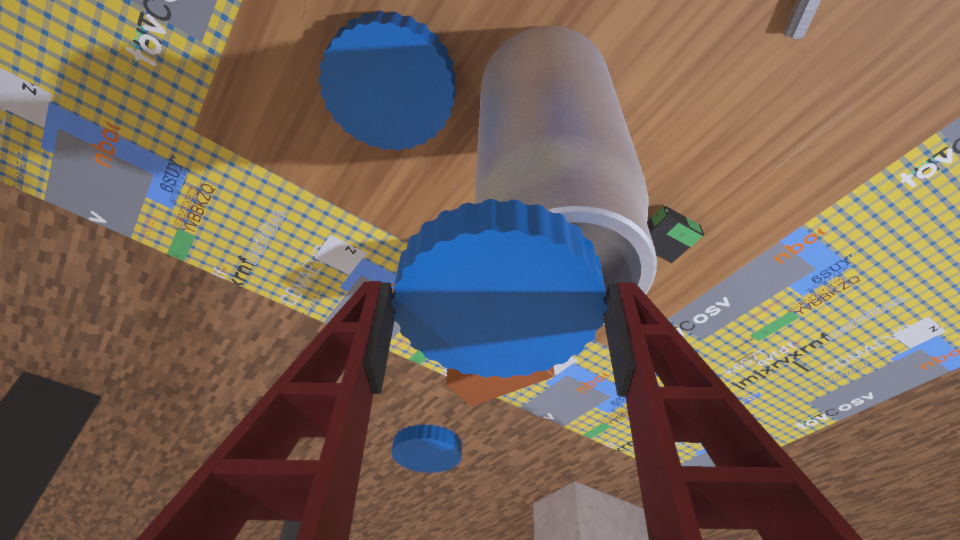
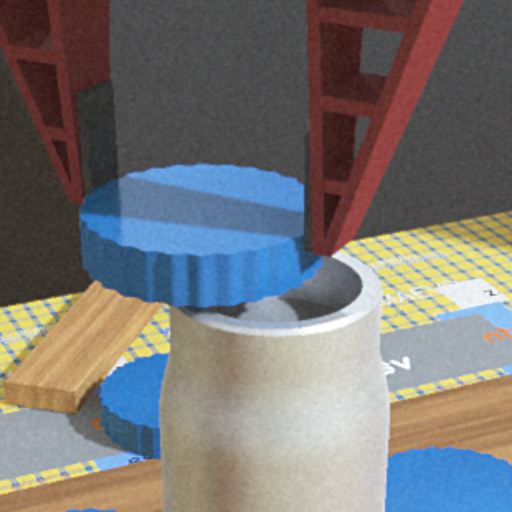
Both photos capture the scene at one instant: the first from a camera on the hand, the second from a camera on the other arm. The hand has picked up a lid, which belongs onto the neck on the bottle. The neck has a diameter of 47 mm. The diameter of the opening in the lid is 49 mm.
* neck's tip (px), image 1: (568, 277)
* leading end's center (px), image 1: (498, 281)
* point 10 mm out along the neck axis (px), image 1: (572, 305)
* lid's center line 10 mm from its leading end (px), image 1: (498, 308)
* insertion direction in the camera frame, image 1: [0.03, -0.69, 0.73]
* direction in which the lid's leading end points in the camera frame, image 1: [0.03, -0.68, 0.73]
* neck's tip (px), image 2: (275, 283)
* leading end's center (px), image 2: (202, 255)
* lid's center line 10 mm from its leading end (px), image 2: (202, 213)
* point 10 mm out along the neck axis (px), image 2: (275, 241)
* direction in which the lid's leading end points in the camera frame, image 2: [0.01, 0.84, 0.55]
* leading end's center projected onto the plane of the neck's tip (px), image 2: (202, 265)
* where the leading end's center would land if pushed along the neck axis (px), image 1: (498, 275)
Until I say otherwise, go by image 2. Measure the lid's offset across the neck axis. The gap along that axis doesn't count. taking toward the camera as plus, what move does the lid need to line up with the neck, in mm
+10.1 mm
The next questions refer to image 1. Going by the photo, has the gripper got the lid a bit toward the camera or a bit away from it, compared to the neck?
A bit toward the camera, 2.5 mm.
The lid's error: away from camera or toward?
Toward the camera.
